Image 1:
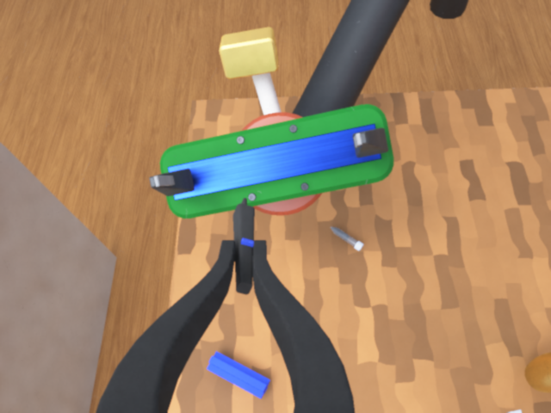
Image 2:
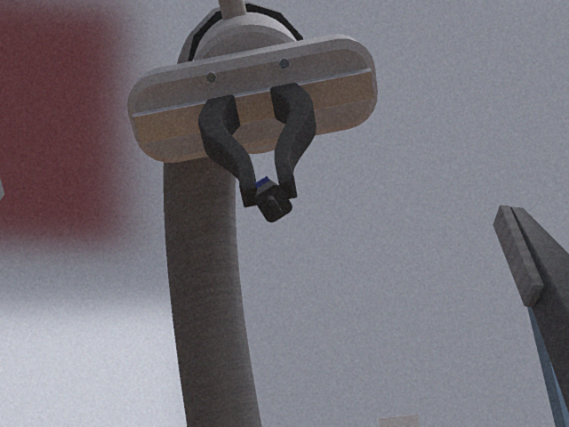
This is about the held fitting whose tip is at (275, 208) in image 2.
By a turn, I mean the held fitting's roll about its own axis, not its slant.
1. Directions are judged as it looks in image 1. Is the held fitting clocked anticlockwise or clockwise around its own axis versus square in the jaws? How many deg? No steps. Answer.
21° clockwise

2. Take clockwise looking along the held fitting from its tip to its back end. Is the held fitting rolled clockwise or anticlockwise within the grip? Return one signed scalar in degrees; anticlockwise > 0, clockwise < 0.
+21
